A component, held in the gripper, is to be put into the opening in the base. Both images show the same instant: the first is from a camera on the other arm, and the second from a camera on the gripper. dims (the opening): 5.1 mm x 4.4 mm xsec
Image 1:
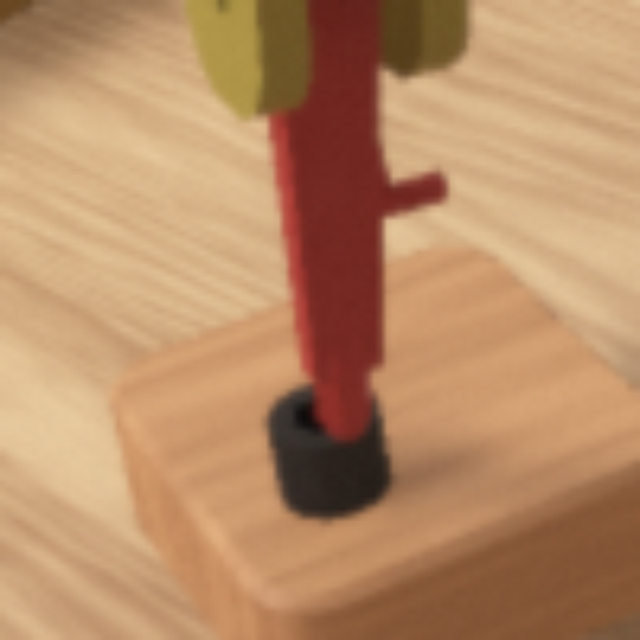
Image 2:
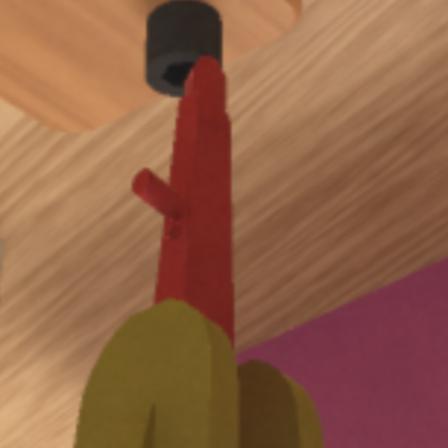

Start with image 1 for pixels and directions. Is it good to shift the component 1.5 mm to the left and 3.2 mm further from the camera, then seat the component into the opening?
No. Swing the component's tail end 5° to the left, pivoting on its tip. Then make that move, and push it straight in.
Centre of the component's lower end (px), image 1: (346, 432)
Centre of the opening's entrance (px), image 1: (323, 413)
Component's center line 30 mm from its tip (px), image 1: (321, 68)
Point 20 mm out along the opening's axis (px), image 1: (281, 186)
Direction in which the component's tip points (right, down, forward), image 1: [0.05, 0.90, 0.44]
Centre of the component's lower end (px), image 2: (207, 62)
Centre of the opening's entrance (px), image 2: (183, 74)
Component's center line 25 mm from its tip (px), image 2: (195, 298)
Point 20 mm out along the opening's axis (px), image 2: (182, 263)
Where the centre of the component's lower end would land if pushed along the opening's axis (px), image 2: (207, 60)
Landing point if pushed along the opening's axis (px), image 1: (347, 434)
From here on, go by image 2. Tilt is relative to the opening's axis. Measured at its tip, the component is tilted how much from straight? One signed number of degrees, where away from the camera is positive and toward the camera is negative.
+4°
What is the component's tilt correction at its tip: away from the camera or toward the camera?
The tip needs 4° toward the camera.
